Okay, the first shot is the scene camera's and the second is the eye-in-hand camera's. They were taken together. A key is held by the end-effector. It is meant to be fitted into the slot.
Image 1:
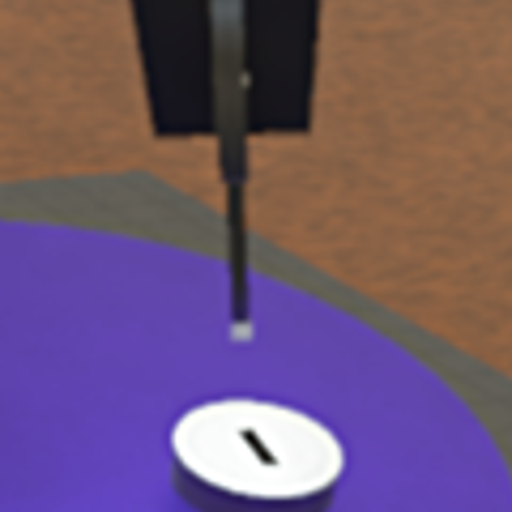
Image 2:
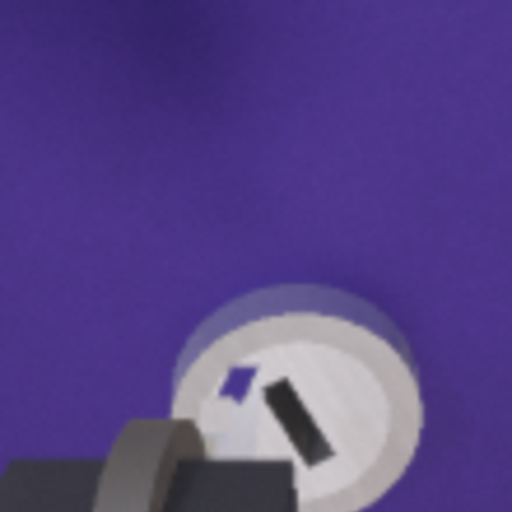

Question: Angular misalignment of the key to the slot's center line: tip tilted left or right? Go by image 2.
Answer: Right
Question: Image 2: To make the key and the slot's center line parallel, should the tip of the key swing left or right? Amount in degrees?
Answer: Left, 11°
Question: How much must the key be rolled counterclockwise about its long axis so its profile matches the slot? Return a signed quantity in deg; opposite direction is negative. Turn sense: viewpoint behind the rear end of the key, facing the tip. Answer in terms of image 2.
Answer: 25
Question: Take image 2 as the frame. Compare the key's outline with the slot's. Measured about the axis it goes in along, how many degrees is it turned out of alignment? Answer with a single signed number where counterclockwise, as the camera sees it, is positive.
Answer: -25 degrees
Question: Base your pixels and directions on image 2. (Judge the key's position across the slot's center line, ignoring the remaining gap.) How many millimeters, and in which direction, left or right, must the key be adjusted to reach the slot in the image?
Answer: 3 mm, right
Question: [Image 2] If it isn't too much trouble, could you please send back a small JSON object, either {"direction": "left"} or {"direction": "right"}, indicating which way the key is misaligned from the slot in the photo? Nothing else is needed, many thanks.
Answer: {"direction": "left"}
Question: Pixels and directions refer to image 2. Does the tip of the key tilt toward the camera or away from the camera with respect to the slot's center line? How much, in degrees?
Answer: Away, 5°
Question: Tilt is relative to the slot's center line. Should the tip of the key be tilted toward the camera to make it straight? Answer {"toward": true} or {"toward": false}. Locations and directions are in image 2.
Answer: {"toward": true}
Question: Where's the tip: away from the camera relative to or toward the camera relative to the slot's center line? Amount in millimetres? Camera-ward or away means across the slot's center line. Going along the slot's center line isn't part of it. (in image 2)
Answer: Toward, 9 mm
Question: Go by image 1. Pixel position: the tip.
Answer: (242, 335)
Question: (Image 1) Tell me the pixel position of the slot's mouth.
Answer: (258, 447)
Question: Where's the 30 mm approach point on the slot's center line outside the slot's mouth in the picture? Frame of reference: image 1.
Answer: (301, 203)
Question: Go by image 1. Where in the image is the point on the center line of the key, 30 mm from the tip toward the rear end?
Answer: (230, 73)
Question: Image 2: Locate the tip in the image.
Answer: (246, 380)
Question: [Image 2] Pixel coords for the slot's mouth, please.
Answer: (297, 422)
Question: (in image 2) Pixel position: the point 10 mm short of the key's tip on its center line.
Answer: (217, 447)
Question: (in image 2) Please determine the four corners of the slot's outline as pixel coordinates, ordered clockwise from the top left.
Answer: (256, 389), (286, 375), (336, 454), (308, 469)
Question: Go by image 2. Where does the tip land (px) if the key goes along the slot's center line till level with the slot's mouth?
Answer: (246, 320)
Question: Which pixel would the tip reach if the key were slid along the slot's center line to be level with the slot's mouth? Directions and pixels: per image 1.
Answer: (231, 401)
